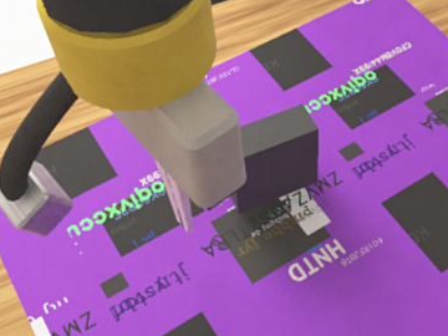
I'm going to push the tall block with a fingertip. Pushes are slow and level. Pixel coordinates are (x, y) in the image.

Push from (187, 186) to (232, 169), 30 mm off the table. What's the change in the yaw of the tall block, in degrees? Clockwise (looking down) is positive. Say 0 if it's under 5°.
0

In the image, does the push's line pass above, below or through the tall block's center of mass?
Through it

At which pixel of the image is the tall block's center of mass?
(270, 159)
